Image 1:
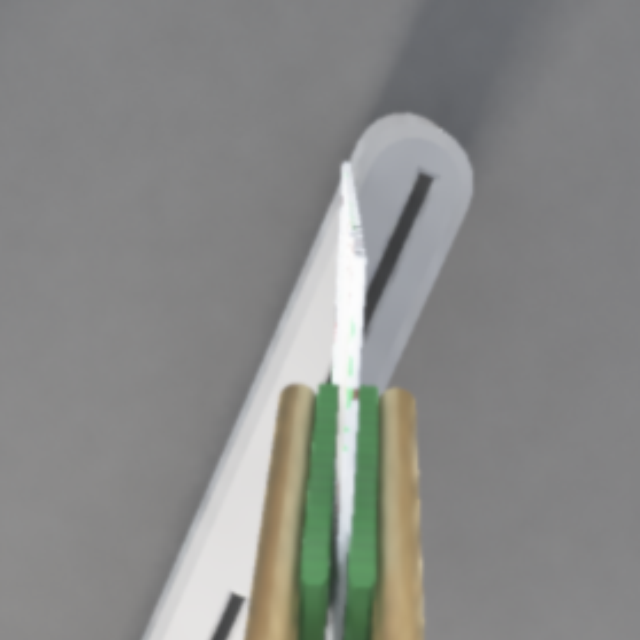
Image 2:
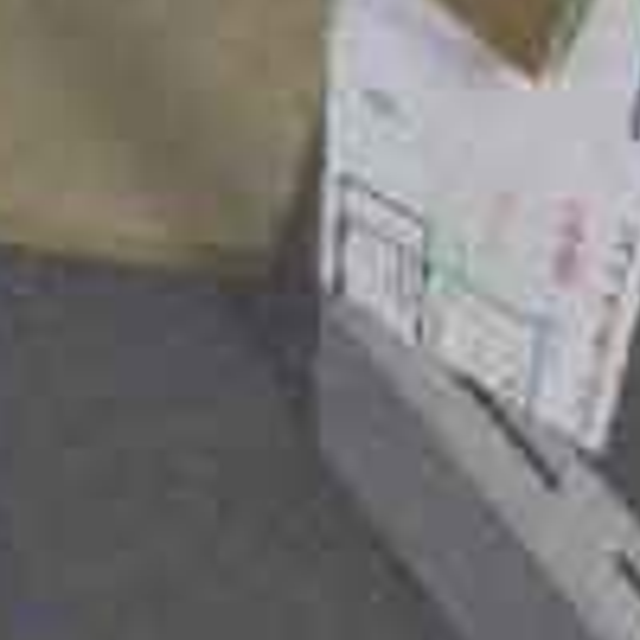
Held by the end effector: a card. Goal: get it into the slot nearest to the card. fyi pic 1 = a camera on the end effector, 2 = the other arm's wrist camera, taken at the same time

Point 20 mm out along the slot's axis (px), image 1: (347, 385)
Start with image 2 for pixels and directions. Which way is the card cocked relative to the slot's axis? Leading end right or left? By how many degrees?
1° left
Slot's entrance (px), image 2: (461, 369)
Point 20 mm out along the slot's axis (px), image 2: (473, 267)
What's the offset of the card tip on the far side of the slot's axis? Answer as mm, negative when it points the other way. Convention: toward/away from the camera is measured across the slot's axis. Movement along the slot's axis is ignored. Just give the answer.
-1.3
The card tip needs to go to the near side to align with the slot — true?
No
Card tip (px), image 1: (337, 353)
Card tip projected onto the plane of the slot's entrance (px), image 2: (454, 374)
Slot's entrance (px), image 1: (348, 352)
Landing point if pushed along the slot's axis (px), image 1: (337, 351)
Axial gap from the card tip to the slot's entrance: 1.5 mm
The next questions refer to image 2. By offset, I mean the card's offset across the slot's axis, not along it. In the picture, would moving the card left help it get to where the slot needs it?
No
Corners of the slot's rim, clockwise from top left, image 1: (419, 172), (434, 179), (280, 521), (266, 516)
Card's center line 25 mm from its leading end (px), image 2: (473, 235)
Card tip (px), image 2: (455, 366)
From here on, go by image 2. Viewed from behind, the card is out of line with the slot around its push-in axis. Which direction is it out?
Counterclockwise
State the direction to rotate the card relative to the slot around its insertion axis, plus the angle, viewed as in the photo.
clockwise, 21°
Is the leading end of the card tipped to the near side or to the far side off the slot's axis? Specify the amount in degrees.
1° to the near side
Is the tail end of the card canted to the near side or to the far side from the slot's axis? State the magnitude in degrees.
1° to the far side
